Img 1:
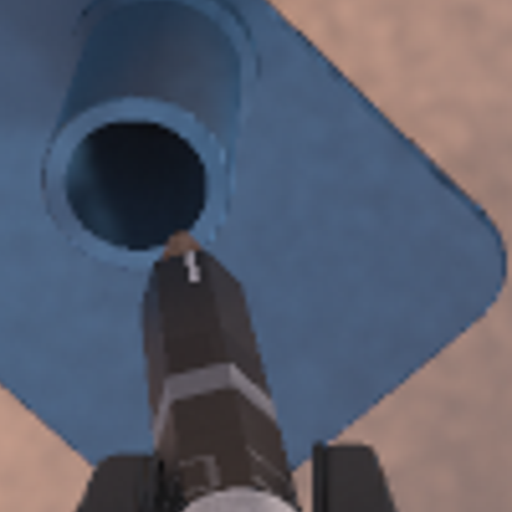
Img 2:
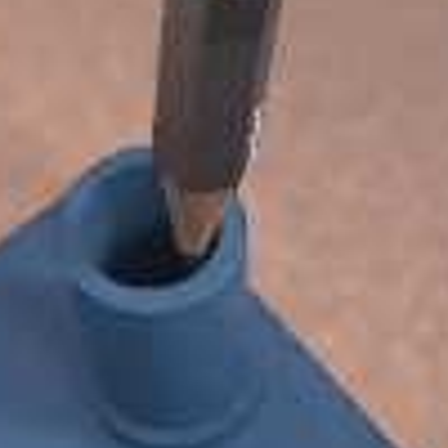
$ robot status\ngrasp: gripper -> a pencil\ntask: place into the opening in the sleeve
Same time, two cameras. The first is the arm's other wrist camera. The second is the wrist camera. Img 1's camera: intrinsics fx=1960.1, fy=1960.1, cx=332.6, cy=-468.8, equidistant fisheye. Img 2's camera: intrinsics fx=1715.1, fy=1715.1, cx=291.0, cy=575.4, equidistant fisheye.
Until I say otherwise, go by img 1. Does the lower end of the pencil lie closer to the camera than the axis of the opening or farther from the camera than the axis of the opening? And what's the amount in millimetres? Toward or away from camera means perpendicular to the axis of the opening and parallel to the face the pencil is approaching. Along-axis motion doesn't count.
Farther, 4.5 mm

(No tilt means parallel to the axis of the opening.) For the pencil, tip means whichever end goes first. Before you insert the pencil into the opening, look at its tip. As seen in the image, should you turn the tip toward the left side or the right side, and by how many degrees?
The right side, 5.1 degrees

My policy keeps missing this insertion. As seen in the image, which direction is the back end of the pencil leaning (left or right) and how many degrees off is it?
Right, 5.1 degrees

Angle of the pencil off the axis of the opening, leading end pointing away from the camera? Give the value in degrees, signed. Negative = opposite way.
+7.3

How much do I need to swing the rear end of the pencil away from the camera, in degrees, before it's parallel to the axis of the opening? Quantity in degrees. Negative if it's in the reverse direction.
+7.3

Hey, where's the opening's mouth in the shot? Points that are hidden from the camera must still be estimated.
[136, 185]

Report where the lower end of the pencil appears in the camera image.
[179, 231]

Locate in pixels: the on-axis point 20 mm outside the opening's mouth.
[120, 257]

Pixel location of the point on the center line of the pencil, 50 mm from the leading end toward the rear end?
[208, 394]

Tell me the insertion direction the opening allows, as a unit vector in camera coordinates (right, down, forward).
[-0.02, -0.05, 1.00]

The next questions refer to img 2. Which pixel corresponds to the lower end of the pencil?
[188, 270]

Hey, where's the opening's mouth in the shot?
[150, 224]

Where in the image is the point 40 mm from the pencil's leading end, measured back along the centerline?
[217, 44]

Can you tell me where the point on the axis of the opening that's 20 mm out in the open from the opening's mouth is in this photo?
[136, 136]

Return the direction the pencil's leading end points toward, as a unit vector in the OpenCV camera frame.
[-0.12, 0.36, 0.93]

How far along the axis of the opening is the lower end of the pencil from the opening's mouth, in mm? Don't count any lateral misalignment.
0.2 mm

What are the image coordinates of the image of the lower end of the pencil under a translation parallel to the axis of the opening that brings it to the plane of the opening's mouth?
[188, 270]

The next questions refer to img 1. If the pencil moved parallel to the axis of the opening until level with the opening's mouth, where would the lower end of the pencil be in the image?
[179, 230]

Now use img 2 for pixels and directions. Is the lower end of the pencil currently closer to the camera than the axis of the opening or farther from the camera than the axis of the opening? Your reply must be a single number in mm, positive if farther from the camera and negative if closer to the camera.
-6.4

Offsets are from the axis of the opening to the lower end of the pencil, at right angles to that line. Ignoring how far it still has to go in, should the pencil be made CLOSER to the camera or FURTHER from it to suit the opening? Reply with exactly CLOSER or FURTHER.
FURTHER
